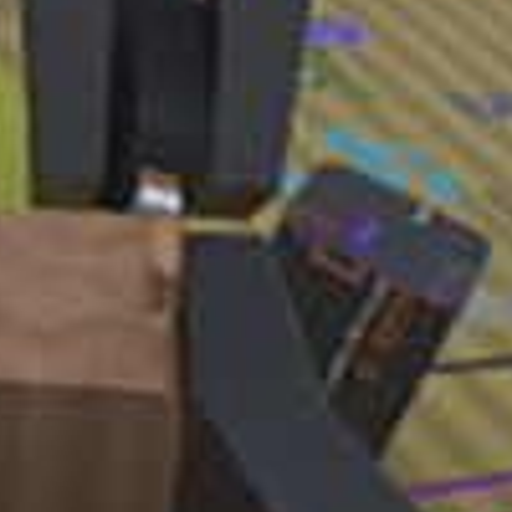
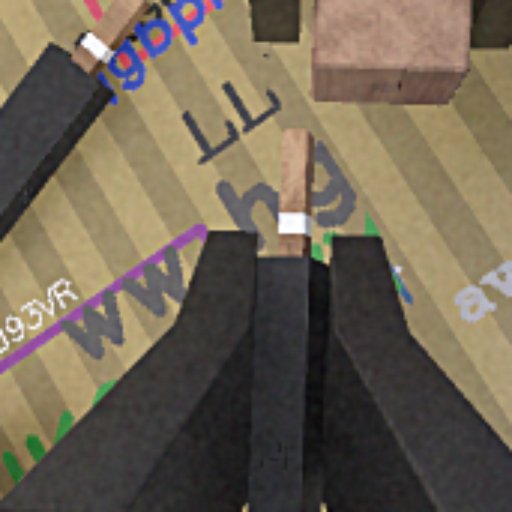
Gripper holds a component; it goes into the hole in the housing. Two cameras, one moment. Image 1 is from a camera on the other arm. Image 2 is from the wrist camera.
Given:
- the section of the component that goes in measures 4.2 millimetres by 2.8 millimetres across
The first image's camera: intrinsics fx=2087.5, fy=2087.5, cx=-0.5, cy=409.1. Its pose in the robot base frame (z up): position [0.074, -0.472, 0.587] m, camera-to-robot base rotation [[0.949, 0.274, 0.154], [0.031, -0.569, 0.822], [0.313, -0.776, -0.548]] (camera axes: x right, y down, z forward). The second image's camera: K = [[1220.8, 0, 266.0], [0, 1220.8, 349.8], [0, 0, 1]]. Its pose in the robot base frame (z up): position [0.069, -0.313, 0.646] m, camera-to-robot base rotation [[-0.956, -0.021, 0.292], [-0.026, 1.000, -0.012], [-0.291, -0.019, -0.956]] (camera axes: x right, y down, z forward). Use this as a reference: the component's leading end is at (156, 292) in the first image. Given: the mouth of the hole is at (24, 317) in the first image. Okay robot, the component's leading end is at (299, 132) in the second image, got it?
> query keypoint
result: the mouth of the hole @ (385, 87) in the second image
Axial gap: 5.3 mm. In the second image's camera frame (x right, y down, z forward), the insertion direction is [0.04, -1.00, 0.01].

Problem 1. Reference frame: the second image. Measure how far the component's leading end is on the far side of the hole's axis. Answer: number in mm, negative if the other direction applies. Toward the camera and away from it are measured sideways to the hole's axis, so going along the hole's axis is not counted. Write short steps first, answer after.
The second image: leading end at (299, 132), hole at (385, 87)
The first image: leading end at (156, 292), hole at (24, 317)
Let g be the gap along the axis, d the offset away from the second image's camera, and s the offset to the right in the second image
s ≈ -9.6 mm
In the second image it looks 5.1 mm out along the axis: 0.98 g + 0.22 d + 0.01 s = 5.1
In the first image it looks 2.4 mm out along the axis: 0.53 g - 0.85 d + 0.03 s = 2.4
Solving: g = 5.3 mm, d = 0.1 mm
Answer: +0.1
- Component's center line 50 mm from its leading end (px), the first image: (144, 13)
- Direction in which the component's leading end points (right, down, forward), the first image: [-0.04, 0.57, -0.82]
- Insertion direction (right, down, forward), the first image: [-0.04, 0.57, -0.82]
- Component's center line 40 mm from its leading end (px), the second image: (286, 483)
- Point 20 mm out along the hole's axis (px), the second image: (379, 263)
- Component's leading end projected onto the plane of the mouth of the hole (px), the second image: (300, 85)
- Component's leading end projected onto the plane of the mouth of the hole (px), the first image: (157, 330)
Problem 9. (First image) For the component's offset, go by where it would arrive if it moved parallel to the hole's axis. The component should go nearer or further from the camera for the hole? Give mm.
Nearer, 1.0 mm.
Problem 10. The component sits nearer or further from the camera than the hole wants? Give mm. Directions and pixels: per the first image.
Further, 1.0 mm.
